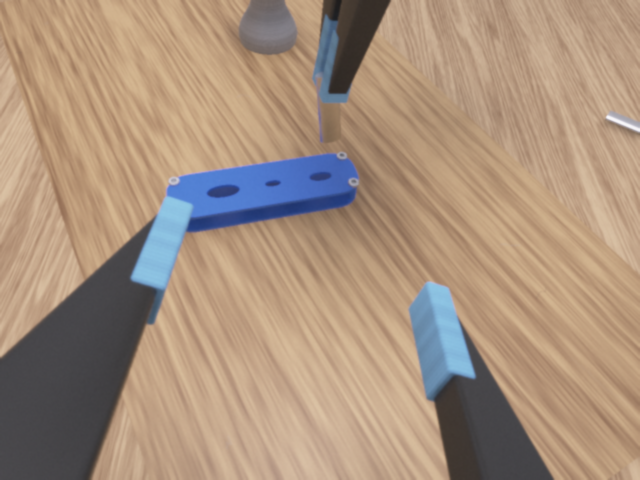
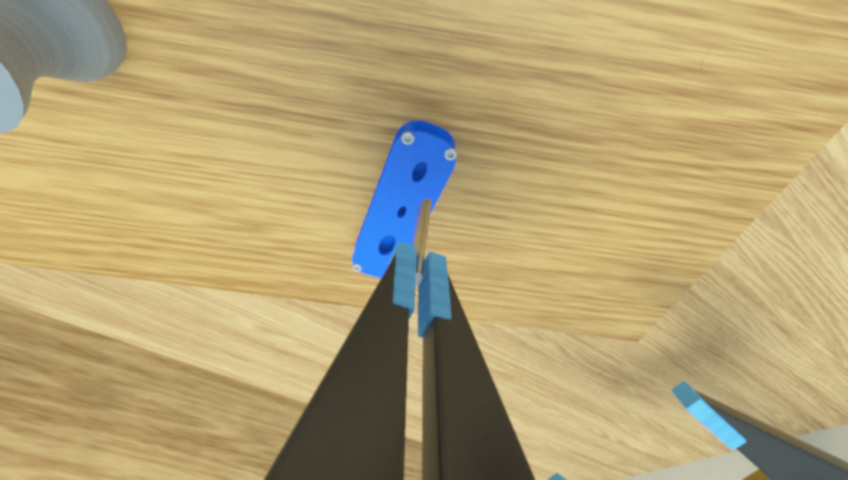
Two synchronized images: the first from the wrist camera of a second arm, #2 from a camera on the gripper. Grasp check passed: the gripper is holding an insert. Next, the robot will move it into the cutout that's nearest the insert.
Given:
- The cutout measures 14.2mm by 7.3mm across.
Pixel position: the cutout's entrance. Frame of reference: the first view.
[320, 175]
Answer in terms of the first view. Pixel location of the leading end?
[330, 139]
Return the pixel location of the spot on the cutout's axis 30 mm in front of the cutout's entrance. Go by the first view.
[323, 138]
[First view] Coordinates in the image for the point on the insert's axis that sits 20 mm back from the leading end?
[329, 111]
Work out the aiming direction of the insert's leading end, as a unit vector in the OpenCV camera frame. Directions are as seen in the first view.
[0.06, 0.61, 0.79]
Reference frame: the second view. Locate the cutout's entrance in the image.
[419, 172]
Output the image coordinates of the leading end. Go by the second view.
[424, 206]
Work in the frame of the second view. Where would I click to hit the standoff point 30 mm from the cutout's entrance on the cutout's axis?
[416, 206]
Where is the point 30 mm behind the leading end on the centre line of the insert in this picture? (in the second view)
[417, 254]
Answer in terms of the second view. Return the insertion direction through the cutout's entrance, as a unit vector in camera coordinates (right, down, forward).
[0.05, -0.68, 0.73]
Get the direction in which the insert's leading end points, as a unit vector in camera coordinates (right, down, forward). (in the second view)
[0.10, -0.75, 0.66]
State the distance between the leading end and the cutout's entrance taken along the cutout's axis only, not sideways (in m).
0.0323 m
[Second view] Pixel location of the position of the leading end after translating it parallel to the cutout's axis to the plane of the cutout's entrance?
[427, 170]
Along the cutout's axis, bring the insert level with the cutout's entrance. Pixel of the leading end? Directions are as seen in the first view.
[326, 179]
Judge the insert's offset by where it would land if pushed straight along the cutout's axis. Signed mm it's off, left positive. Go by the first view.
-3.9 mm
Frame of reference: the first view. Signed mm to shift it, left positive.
3.9 mm
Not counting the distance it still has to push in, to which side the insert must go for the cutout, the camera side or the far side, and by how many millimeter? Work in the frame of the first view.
To the far side, 2.3 mm.
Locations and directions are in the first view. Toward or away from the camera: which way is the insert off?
Toward the camera
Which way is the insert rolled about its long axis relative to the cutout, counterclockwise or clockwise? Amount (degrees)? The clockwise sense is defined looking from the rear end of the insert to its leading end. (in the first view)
clockwise, 1°
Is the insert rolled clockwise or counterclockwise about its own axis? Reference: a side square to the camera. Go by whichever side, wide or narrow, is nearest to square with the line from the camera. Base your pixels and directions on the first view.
counterclockwise
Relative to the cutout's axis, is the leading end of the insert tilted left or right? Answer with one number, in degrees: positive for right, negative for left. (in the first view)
7
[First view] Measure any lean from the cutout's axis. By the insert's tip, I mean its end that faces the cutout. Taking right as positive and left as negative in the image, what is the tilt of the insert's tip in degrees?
7°
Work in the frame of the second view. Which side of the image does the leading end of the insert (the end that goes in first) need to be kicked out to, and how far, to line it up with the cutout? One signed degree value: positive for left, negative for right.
3°
